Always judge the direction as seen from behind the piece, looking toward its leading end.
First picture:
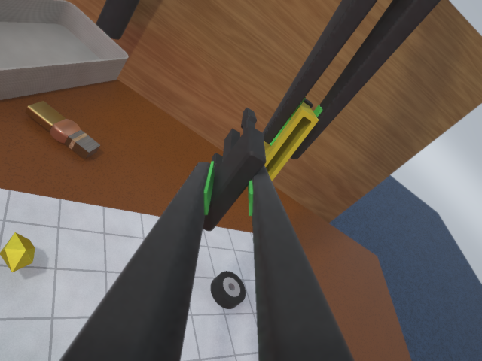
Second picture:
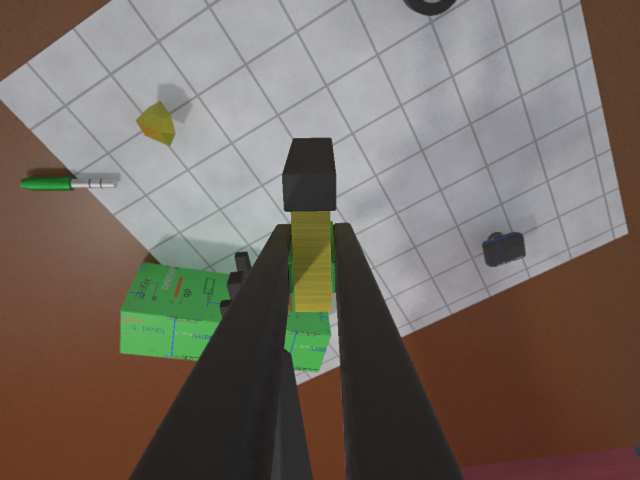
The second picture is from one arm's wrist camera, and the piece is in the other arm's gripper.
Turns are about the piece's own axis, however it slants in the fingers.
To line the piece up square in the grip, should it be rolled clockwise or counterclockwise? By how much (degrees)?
counterclockwise, 32°
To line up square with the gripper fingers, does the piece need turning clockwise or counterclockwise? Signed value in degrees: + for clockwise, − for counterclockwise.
-32
